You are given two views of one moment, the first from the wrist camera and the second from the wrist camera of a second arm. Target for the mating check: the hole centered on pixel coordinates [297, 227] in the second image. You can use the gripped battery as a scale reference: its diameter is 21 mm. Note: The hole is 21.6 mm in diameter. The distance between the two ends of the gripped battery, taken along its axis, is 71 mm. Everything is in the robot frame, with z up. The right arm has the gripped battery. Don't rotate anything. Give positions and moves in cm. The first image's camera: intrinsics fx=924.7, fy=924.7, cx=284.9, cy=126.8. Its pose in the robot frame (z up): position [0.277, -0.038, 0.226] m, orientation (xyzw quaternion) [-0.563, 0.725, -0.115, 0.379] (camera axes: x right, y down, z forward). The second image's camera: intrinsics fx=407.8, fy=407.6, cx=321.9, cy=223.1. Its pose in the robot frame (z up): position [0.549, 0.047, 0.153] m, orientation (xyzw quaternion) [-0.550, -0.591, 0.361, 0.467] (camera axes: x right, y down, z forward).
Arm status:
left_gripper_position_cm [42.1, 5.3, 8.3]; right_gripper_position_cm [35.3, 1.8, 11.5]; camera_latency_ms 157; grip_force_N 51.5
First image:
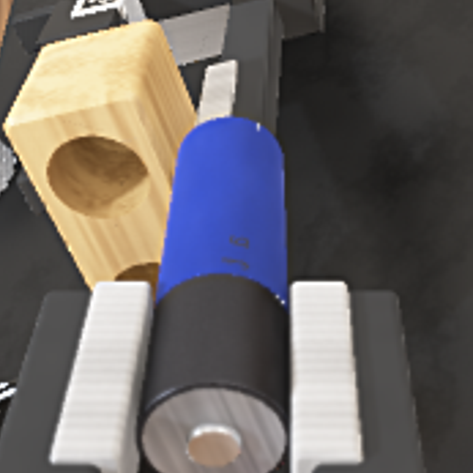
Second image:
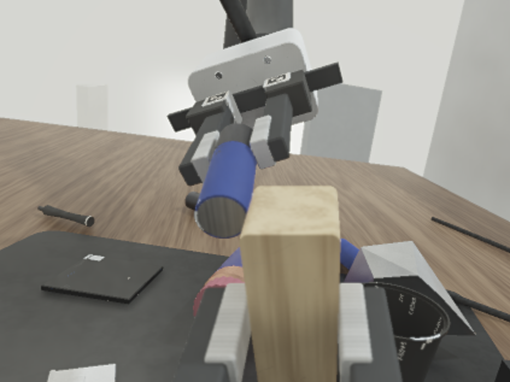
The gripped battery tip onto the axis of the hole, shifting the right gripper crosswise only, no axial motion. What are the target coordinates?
[35.4, 4.7, 11.9]
